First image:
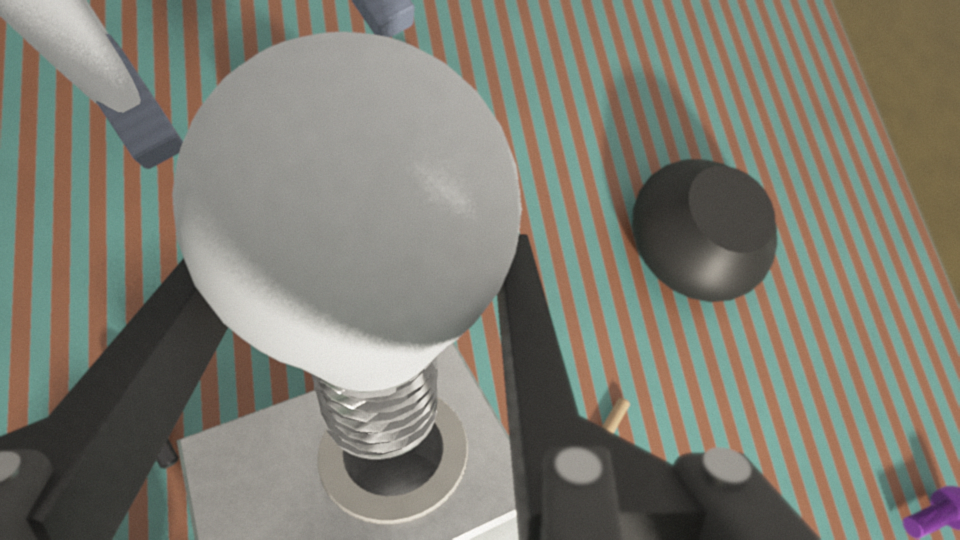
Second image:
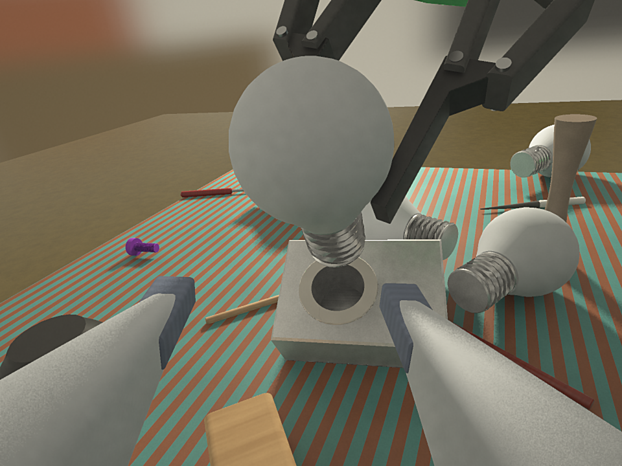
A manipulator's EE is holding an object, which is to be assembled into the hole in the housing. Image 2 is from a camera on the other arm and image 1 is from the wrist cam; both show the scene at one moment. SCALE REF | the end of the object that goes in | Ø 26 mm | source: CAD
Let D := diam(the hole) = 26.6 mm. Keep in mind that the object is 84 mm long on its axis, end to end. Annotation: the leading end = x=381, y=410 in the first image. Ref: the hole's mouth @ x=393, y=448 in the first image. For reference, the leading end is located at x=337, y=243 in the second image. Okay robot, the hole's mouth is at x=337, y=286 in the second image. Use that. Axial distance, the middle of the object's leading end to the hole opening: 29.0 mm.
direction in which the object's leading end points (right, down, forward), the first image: [-0.04, 0.71, 0.71]
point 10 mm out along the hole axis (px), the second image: x=335, y=276
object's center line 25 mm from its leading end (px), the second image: x=327, y=208
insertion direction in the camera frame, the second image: [0.17, 0.57, 0.80]
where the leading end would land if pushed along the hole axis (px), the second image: x=344, y=275
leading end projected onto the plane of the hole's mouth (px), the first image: x=391, y=471
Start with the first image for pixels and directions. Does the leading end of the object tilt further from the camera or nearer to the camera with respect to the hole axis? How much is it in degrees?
0.5 degrees nearer
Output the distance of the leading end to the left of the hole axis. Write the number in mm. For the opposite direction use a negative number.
1.4
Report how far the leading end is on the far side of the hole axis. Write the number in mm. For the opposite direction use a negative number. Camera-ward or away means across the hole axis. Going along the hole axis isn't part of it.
-6.5
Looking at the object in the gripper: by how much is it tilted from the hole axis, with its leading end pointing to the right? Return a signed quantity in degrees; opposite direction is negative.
-1.2
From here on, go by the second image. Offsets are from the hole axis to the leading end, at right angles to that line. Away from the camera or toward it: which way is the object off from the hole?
away
